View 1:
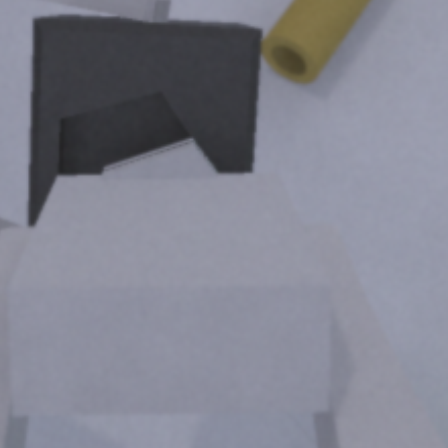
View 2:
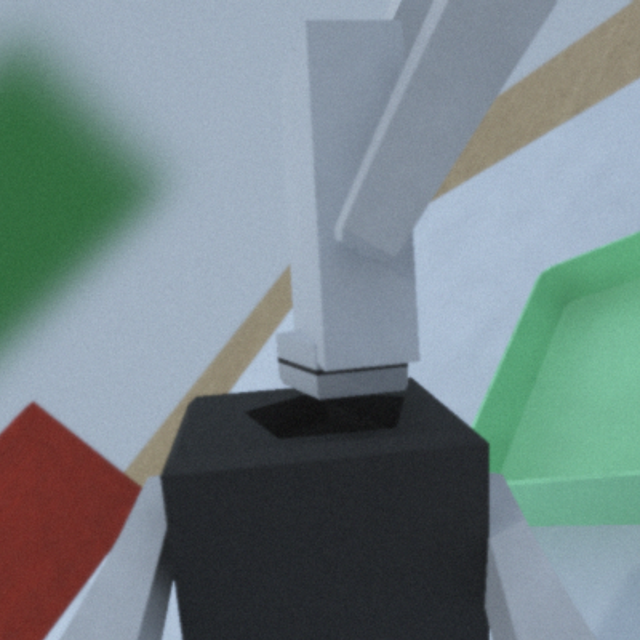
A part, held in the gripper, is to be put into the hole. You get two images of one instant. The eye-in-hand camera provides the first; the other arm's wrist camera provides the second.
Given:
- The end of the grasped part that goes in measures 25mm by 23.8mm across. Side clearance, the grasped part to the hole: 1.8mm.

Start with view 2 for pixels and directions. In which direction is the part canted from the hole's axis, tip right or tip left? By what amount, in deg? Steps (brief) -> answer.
Tip at (350, 381)
50 mm back along its center line: (333, 86)
If it were straight, that would be at (333, 86)
The difference has a component of 0.0 px right
At about 6.09 px/mm, that's 0.0 / 6.09 = 0.0 mm
Its rear end leans asin(0.0 / 50) = 0° that way
So: 0 degrees
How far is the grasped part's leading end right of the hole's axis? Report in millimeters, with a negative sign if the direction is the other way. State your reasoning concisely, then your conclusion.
Tip at (350, 381), hole at (328, 411)
Gap along the axis ≈ 3.3 mm
Pushed straight in, it lands at (350, 398)
Its miss has a component of 23.3 px right
Scale that way ≈ 5.59 px/mm
Offset = 23.3 / 5.59 = 4.2 mm
So: 4.2
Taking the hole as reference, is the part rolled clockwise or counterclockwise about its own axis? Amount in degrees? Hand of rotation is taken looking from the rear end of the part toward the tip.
counterclockwise, 4 degrees
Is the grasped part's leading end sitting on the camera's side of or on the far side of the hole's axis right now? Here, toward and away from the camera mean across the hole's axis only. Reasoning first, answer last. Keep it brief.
View 2: tip at (350, 381), hole at (328, 411)
View 1: tip at (168, 209), hole at (129, 173)
Let g be the gap along the axis, d the offset away from view 2's camera, and s the offset to the right in view 2
s ≈ 4.2 mm
In view 2 it looks 5.2 mm out along the axis: 0.96 g + 0.28 d - 0.01 s = 5.2
In view 1 it looks 7.7 mm across the axis (right is positive): 1.0 d + 0.03 s = 7.7
Solving: g = 3.3 mm, d = 7.6 mm
So: far side
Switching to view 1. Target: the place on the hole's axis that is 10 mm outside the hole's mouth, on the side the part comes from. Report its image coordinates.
(126, 187)
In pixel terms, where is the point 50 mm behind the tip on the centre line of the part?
(169, 331)
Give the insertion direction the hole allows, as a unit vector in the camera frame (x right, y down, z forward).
[-0.01, -0.13, 0.99]
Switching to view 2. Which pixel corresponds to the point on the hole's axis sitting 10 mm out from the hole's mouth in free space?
(324, 354)
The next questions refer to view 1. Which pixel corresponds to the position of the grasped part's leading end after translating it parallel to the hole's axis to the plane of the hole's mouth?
(168, 204)
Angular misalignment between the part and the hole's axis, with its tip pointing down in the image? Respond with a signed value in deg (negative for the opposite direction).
0
